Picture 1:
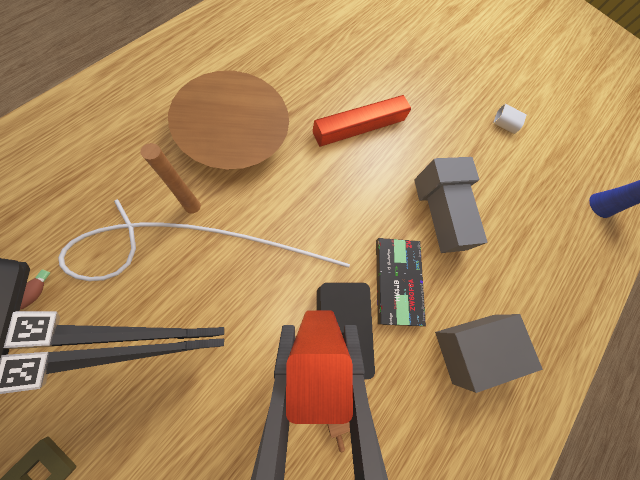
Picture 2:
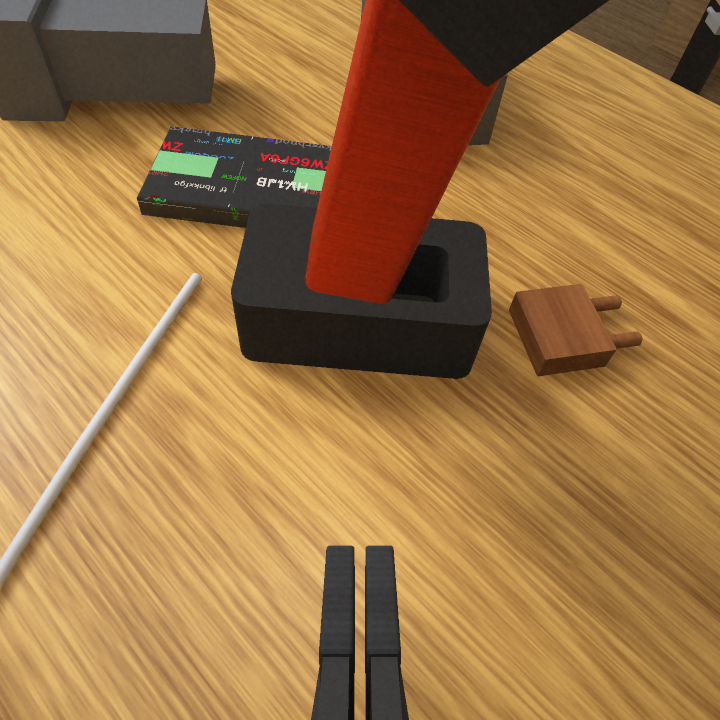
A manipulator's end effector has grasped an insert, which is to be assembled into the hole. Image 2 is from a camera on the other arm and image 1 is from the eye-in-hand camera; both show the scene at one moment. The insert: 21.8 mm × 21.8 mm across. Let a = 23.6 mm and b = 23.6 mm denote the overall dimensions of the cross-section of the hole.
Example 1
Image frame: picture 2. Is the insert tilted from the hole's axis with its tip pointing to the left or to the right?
Left
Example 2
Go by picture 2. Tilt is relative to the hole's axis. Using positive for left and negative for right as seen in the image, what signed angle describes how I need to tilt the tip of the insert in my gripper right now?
-10°
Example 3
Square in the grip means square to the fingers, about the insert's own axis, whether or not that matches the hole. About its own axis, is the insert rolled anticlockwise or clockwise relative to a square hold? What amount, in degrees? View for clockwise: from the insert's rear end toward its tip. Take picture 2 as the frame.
0°
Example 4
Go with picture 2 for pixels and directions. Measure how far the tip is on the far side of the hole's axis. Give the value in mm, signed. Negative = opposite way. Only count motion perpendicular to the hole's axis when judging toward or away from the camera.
-25
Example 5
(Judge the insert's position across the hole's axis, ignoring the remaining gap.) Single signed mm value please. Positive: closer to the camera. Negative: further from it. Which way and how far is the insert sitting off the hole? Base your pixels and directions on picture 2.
25
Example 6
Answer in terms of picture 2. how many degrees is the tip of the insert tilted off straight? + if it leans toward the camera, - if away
-7°
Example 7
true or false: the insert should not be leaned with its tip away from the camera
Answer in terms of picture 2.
true
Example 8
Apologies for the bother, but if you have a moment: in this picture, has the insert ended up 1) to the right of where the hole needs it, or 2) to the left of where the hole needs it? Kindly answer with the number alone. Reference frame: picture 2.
2
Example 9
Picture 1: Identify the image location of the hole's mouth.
(344, 347)
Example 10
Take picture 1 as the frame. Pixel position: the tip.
(319, 325)
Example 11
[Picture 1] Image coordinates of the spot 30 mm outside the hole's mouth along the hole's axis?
(353, 351)
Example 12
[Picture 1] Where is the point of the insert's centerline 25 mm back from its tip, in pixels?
(319, 332)
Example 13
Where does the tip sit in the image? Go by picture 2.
(352, 261)
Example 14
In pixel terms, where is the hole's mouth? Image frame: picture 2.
(410, 271)
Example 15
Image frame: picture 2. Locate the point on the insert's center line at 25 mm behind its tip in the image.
(375, 194)
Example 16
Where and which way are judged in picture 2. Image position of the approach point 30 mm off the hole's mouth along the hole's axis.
(425, 194)
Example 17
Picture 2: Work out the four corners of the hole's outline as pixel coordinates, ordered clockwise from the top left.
(374, 240), (448, 247), (449, 303), (370, 296)
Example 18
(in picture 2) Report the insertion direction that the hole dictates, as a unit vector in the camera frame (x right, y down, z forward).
[-0.06, 0.57, 0.82]
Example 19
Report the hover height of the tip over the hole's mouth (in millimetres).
28
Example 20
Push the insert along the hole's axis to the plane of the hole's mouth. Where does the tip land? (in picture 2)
(347, 328)
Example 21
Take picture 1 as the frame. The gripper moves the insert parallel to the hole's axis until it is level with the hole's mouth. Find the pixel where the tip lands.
(314, 325)
